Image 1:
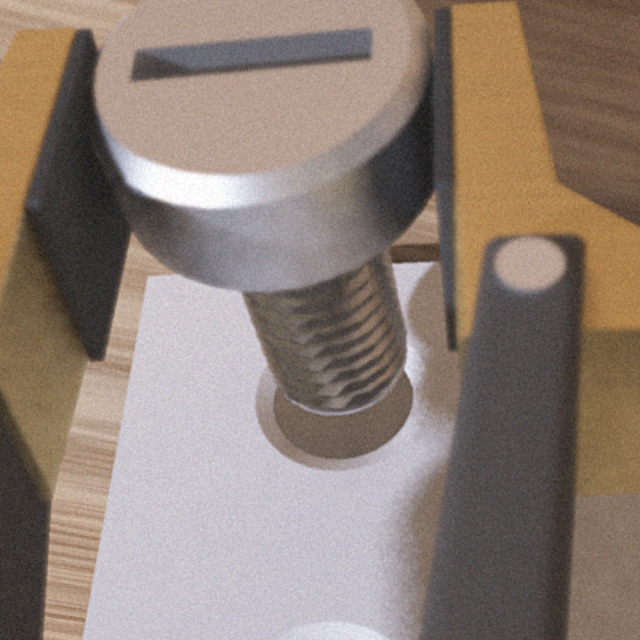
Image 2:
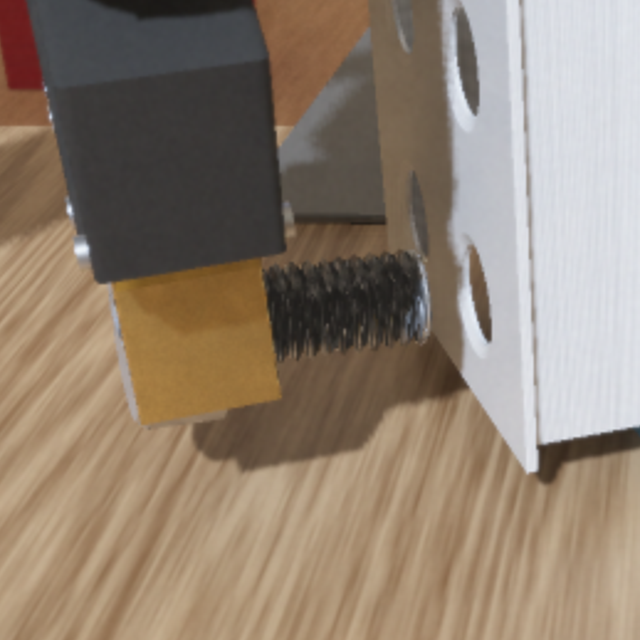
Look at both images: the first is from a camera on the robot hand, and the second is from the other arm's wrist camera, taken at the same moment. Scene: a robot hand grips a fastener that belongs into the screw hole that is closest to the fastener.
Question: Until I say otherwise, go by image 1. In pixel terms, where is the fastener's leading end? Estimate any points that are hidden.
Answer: (340, 356)
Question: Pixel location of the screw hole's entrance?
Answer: (342, 393)
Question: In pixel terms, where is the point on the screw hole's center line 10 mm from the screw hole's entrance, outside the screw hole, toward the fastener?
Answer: (330, 343)
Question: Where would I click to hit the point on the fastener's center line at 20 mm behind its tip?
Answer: (308, 249)
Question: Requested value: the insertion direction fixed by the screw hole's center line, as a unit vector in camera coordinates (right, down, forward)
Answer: [0.13, 0.67, 0.73]
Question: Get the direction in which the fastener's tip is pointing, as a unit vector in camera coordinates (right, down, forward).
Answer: [0.16, 0.63, 0.76]
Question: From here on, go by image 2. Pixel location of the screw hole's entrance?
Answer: (472, 296)
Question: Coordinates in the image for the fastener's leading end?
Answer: (418, 296)
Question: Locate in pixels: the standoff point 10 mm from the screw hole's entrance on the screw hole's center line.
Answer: (413, 305)
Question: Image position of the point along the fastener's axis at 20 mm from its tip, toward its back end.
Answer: (297, 311)
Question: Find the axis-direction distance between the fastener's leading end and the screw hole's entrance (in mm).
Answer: 8.8
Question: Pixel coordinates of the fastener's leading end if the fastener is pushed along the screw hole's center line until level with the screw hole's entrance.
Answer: (470, 288)
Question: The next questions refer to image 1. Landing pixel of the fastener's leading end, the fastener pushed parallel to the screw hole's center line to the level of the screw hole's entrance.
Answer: (349, 400)
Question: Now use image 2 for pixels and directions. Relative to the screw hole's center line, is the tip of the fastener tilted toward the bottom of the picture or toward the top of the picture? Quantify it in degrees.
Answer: 2° down
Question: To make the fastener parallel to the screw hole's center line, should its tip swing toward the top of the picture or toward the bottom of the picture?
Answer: up
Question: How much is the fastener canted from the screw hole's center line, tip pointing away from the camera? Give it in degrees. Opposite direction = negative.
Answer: 3
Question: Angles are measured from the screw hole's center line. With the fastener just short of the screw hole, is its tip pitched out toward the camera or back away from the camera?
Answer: Back away from the camera
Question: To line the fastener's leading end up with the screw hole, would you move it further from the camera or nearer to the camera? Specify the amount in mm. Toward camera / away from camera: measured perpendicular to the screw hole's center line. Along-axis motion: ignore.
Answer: 0.4 mm nearer
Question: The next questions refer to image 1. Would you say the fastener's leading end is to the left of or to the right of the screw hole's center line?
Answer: right
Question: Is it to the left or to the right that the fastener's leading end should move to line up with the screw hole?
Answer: left
